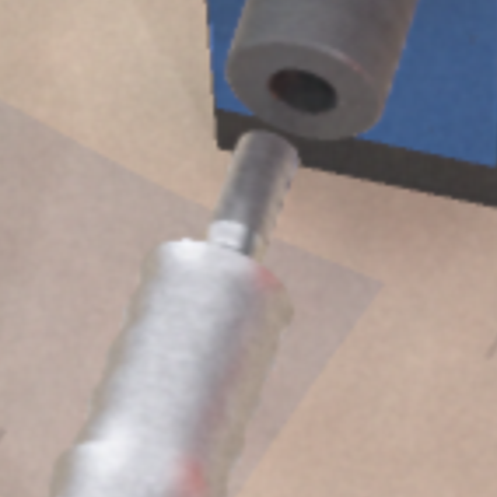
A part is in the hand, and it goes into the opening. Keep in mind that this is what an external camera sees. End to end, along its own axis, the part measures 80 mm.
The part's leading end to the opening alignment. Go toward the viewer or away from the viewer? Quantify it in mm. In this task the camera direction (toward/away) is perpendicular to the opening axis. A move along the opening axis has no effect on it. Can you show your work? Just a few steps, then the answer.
Tip at (269, 150), opening at (302, 91)
Gap along the axis ≈ 2.1 mm
Pushed straight in, it lands at (275, 130)
Its miss has a component of 45.6 px away from the viewer
Scale that way ≈ 6.83 px/mm
Offset = 45.6 / 6.83 = 6.7 mm
Answer: 6.7 mm toward
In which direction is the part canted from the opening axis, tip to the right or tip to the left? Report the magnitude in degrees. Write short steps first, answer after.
Tip at (269, 150)
30 mm back along its center line: (159, 444)
If it were straight, that would be at (169, 454)
The difference has a component of 12.3 px to the left
At about 12.61 px/mm, that's 12.3 / 12.61 = 1.0 mm
Its back end leans asin(1.0 / 30) = 2° that way, so its tip points to the right
Answer: 2° right
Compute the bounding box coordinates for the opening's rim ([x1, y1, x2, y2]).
[269, 69, 336, 113]
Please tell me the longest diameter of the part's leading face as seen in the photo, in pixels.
63
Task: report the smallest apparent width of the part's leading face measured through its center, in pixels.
36
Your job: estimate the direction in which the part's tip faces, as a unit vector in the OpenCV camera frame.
[0.28, -0.85, 0.44]
